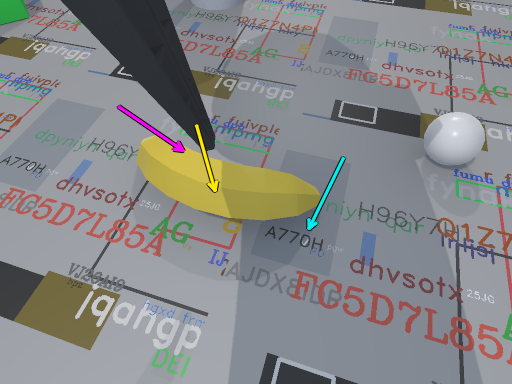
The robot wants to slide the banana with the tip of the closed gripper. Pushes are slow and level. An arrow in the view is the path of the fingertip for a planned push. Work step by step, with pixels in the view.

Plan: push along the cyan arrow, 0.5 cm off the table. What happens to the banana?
Center of mass: (213, 180)
Path: (343, 158) to (309, 228)
Looking along the push, its line passes 6.1 cm left of the center of mass.
Pushing on the left turns it clockwise.
Answer: It slides, and turns clockwise by about 15° (seen from above).
